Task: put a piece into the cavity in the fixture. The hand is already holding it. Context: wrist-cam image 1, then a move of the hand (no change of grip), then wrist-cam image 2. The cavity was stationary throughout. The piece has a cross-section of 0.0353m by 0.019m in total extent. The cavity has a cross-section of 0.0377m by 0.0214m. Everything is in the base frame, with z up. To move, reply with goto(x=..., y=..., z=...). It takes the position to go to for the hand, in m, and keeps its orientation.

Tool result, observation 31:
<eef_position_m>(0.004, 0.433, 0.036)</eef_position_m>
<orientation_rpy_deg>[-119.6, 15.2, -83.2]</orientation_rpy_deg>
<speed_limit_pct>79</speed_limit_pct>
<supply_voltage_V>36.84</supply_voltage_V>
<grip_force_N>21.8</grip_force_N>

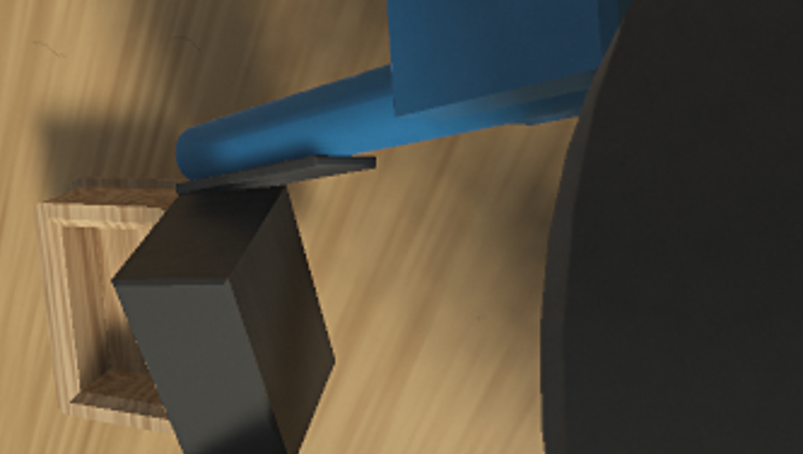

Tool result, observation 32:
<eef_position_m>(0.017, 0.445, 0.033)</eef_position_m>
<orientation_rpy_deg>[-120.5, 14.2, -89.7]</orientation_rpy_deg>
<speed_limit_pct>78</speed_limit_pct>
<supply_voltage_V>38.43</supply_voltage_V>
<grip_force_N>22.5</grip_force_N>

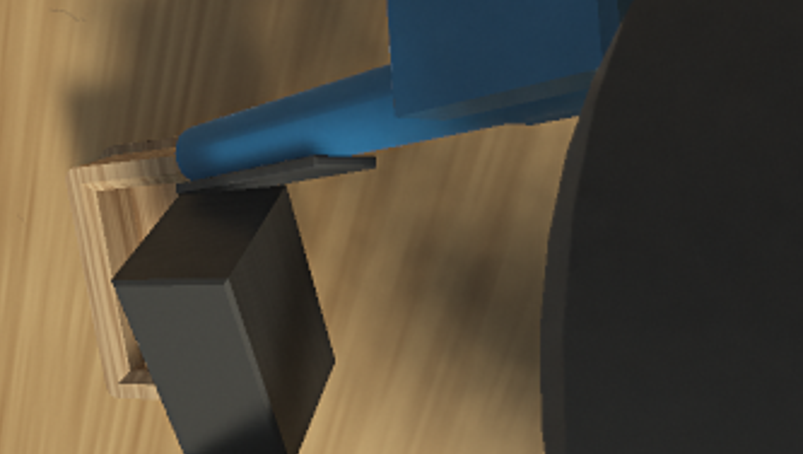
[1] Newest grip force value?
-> 22.5 N
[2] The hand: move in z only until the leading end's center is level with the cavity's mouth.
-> goto(x=0.017, y=0.445, z=0.027)
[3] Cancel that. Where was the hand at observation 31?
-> (0.004, 0.433, 0.036)
